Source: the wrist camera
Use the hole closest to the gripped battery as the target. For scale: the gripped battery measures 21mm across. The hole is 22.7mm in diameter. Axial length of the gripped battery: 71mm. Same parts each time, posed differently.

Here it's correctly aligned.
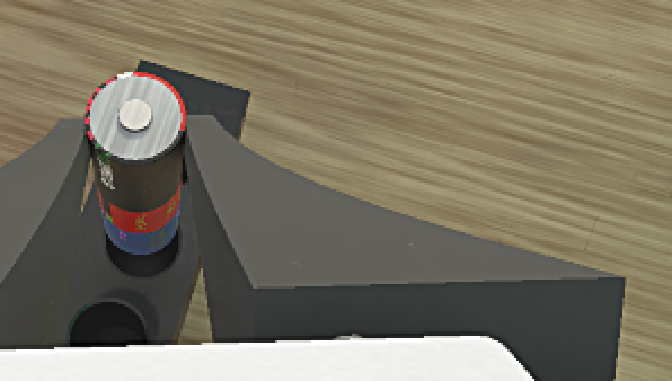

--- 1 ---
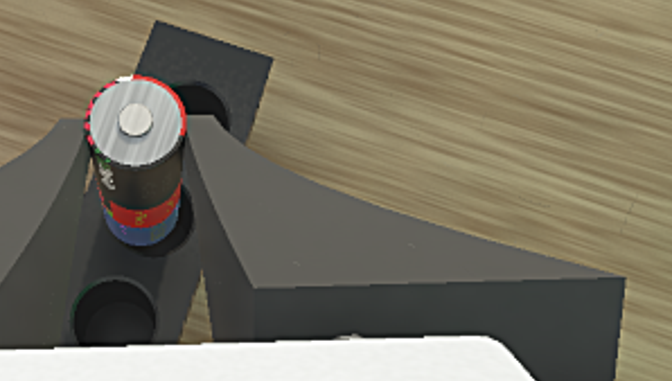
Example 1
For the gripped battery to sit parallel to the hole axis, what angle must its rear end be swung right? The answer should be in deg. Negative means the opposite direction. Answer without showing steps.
0
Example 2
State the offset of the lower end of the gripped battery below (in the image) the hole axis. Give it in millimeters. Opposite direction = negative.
-1.1
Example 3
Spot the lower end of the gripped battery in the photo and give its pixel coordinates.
[141, 209]
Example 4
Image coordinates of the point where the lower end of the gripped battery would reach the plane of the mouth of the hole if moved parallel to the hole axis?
[141, 211]

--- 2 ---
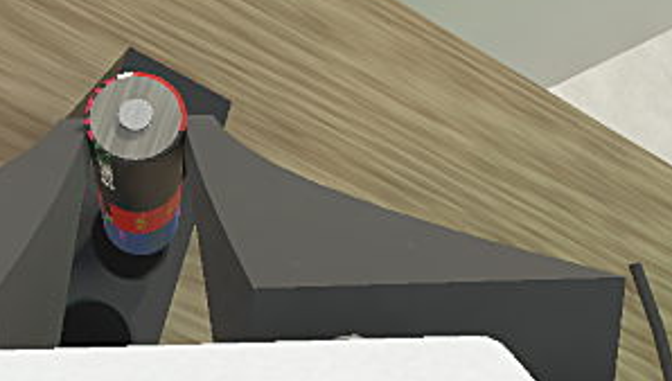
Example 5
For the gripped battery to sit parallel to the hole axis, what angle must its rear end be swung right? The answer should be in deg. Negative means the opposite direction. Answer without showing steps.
25
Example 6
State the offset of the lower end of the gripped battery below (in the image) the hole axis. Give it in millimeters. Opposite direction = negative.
-3.5
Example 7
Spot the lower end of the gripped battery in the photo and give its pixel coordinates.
[141, 218]
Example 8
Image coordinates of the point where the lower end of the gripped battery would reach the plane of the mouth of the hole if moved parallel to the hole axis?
[129, 226]

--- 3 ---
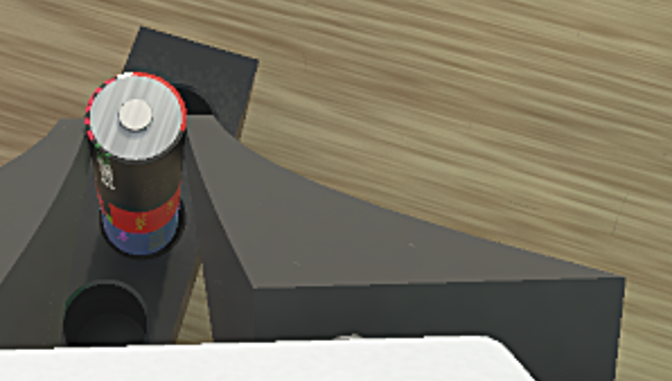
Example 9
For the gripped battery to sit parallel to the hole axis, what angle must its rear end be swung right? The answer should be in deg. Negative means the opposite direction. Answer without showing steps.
0
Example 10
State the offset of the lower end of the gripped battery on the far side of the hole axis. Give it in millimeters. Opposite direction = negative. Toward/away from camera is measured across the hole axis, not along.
-0.5
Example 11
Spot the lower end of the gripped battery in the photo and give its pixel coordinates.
[140, 218]
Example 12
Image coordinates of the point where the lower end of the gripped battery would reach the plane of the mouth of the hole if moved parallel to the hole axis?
[140, 219]

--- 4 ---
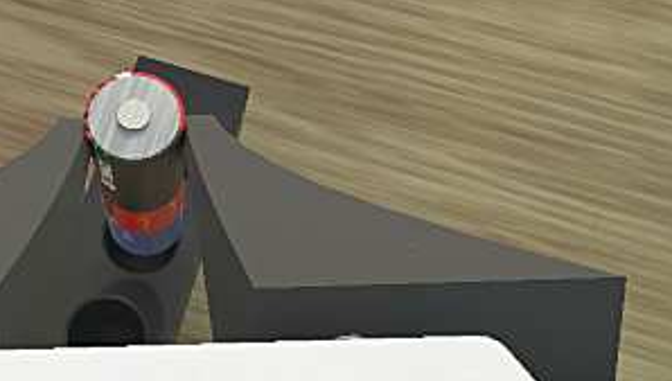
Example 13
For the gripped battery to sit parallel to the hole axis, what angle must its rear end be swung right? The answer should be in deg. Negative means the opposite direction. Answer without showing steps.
1
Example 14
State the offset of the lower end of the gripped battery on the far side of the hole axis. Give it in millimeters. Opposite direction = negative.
-0.9
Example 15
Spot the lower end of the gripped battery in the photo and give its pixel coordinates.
[145, 219]
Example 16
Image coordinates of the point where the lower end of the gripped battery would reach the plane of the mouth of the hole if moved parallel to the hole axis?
[146, 238]

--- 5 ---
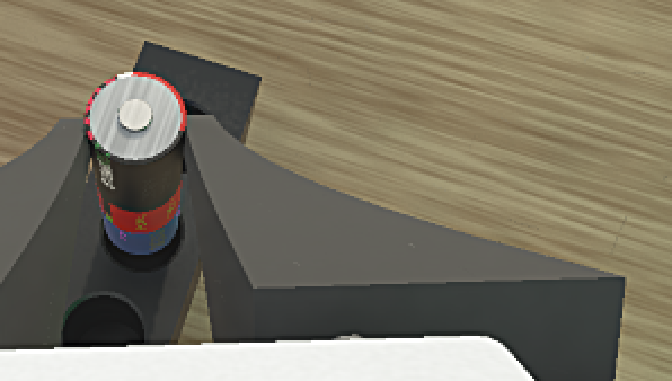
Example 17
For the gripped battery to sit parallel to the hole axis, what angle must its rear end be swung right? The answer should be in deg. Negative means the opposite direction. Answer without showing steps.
0
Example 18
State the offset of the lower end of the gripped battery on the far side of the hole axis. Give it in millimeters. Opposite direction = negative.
1.9
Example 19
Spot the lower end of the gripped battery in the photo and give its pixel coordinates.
[141, 218]
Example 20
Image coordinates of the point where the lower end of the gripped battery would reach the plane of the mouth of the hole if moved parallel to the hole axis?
[141, 224]

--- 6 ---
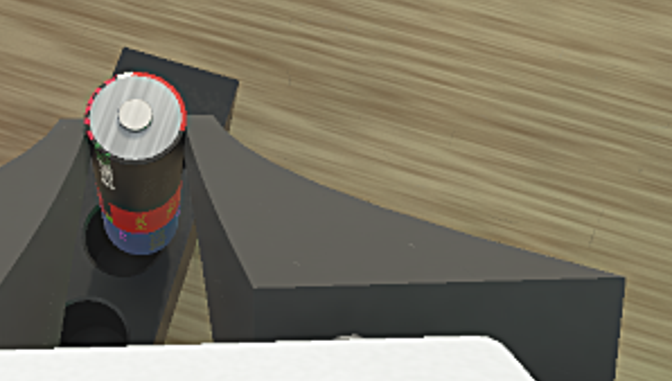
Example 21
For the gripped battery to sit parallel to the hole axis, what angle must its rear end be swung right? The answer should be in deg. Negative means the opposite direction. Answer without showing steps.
0
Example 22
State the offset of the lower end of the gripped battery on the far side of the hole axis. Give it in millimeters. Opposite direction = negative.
1.8
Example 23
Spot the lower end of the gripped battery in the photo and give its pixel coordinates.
[141, 218]
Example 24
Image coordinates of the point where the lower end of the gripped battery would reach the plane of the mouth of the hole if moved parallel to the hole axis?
[141, 227]

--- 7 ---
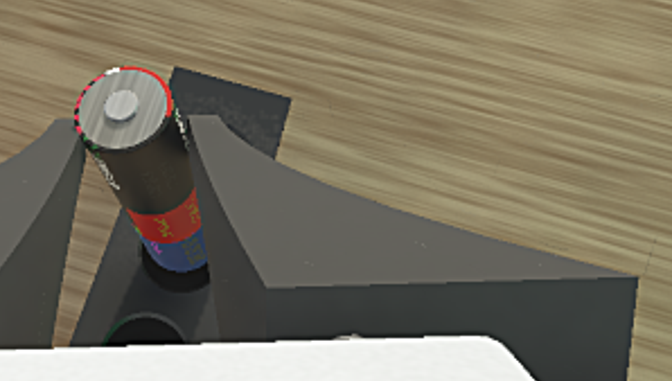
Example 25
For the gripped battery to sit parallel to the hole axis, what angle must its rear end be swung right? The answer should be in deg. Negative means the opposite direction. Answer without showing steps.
12
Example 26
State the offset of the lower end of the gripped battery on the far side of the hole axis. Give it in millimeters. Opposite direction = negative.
1.8
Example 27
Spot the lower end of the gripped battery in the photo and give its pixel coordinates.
[183, 236]
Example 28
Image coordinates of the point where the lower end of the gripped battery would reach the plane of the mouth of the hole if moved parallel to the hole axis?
[182, 245]
